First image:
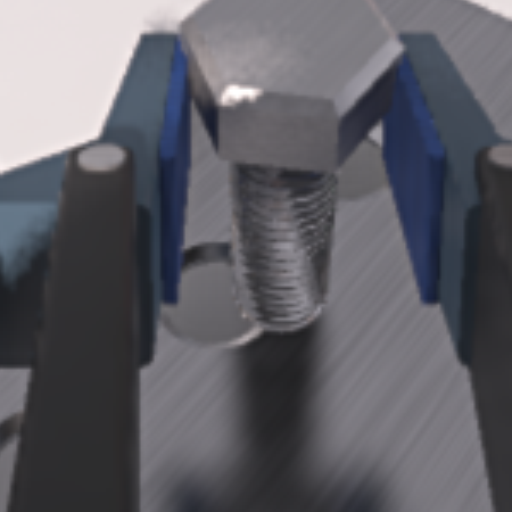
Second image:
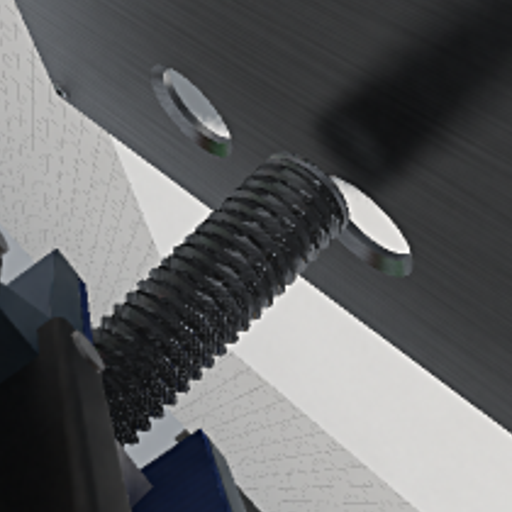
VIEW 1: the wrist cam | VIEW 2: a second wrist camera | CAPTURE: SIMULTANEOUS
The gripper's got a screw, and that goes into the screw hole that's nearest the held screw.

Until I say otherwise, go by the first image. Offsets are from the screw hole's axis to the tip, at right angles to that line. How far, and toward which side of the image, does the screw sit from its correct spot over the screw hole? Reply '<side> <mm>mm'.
right 10.5mm
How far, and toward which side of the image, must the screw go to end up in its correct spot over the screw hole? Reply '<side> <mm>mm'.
left 10.5mm
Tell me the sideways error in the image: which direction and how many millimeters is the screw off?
Right, 10.5 mm
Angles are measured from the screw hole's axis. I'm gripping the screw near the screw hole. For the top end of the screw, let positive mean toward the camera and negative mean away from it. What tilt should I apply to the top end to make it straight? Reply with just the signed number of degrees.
-7
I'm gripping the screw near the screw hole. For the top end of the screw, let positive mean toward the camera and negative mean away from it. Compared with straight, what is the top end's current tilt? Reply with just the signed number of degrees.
7
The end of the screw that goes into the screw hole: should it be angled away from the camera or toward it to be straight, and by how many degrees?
Toward the camera, 7°
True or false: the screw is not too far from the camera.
True
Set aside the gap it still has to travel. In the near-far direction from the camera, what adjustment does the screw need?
Move it farther from the camera.
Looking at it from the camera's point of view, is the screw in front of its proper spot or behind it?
front
